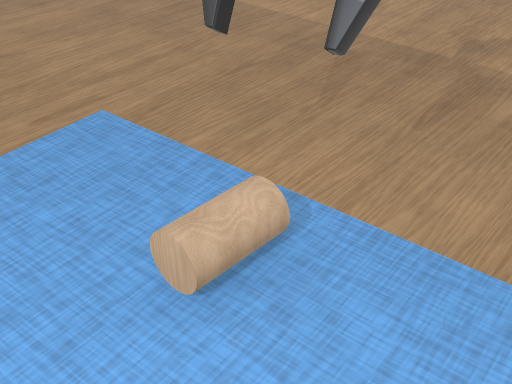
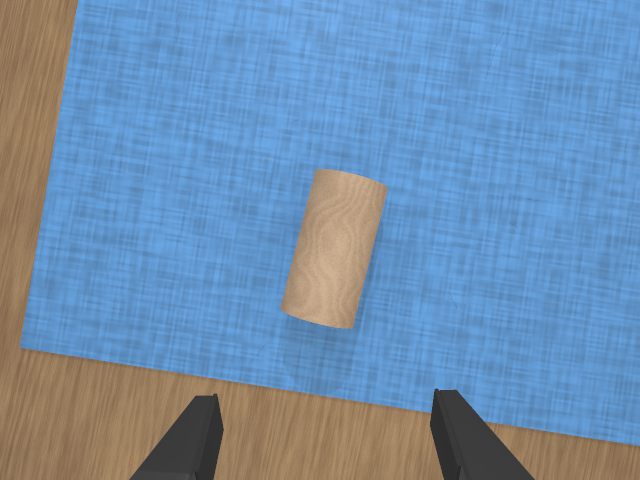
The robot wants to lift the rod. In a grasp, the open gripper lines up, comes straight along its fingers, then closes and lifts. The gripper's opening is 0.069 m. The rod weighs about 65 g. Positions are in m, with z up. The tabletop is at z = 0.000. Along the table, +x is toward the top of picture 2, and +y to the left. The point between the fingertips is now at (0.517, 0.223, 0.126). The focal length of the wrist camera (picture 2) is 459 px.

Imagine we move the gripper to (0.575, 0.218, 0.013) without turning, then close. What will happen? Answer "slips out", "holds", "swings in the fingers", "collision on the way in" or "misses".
holds

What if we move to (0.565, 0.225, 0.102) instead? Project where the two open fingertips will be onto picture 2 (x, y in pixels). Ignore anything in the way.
(230, 263) and (411, 259)

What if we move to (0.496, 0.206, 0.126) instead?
(272, 479) and (484, 474)
